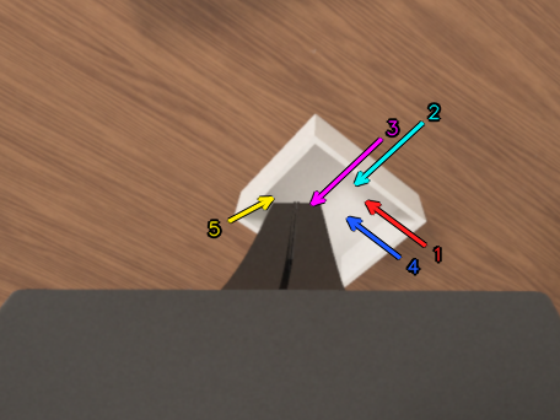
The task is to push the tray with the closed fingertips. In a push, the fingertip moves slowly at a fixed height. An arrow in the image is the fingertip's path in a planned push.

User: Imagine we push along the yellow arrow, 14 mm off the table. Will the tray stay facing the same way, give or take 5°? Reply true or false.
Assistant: false
